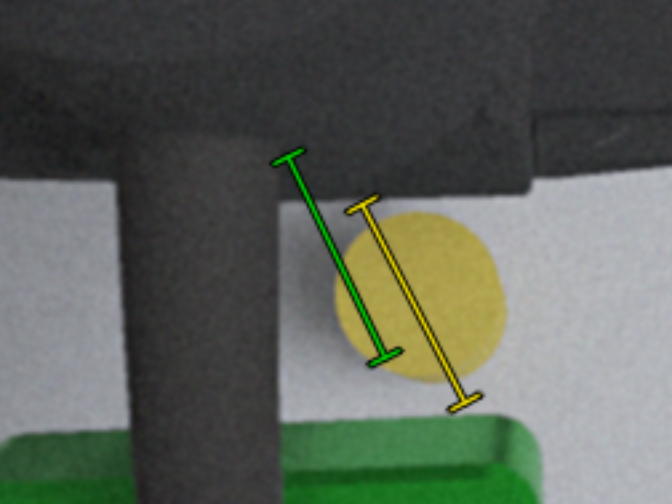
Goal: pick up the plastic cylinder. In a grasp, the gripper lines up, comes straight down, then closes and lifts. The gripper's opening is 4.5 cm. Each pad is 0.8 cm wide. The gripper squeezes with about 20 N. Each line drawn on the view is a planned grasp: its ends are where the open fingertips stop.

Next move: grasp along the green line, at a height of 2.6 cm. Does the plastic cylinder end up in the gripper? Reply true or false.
false
